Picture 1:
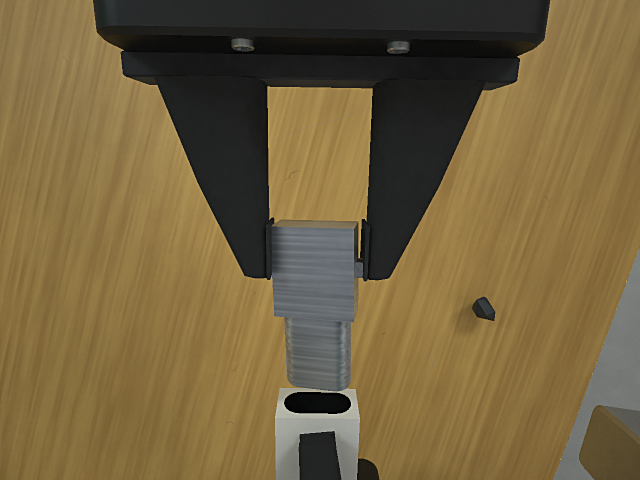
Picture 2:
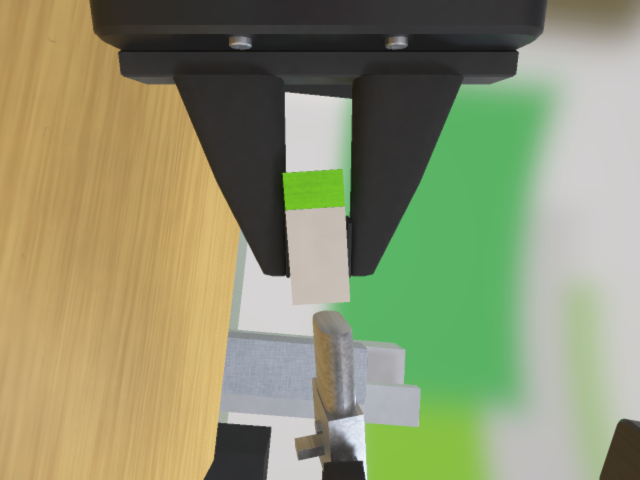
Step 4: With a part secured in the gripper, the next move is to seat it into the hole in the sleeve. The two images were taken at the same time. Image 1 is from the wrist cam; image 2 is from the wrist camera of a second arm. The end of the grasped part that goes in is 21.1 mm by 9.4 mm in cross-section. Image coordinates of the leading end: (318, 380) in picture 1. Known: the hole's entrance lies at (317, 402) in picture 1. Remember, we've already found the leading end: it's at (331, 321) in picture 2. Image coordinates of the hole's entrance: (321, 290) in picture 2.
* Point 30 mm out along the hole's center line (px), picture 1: (318, 321)
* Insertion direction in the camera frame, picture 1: [-0.02, 0.97, 0.25]
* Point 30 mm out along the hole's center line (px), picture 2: (327, 383)
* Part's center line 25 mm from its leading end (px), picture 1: (317, 309)
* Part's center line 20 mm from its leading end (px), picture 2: (334, 382)
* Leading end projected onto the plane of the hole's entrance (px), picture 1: (318, 407)
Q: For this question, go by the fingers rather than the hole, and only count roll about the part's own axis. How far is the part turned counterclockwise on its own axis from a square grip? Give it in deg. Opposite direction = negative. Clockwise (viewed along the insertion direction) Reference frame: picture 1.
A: -12.4
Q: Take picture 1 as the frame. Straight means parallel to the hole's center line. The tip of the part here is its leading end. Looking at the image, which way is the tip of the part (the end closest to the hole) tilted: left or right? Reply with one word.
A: right
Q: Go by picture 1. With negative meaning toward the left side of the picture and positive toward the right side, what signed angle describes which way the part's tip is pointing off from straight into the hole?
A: +2.1°
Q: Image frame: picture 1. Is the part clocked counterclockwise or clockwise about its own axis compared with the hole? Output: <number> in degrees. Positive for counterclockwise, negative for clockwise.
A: -12.4
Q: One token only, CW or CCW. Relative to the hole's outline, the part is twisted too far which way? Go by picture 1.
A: CW
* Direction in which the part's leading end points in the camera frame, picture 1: [0.02, 0.97, 0.24]
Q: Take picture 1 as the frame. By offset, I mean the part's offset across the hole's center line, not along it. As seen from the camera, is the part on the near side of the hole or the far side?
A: near
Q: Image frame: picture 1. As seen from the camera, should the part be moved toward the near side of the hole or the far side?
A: far
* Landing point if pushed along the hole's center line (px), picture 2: (329, 289)
